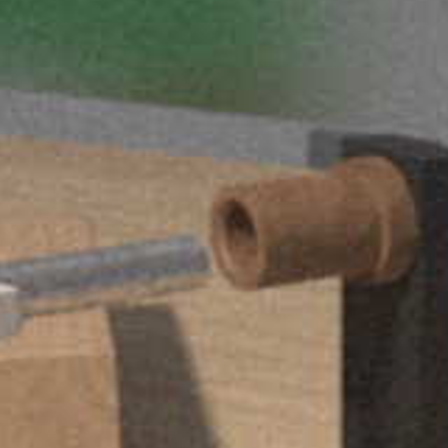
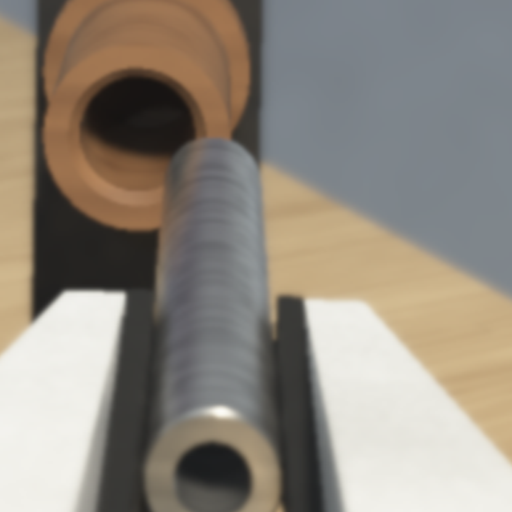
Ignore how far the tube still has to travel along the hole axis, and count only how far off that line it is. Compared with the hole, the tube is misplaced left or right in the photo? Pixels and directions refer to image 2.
Right
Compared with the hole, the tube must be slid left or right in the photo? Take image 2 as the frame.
Left
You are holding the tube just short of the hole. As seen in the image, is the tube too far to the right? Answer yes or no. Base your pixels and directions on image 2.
Yes
